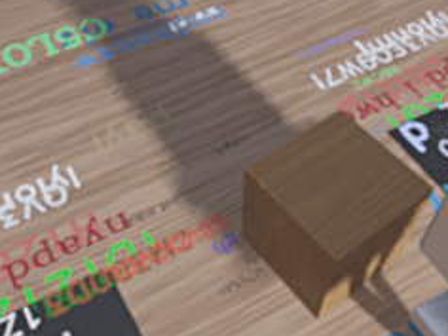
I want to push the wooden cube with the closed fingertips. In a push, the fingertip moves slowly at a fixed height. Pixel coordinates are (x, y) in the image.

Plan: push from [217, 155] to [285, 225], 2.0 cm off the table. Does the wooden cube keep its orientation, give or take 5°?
No
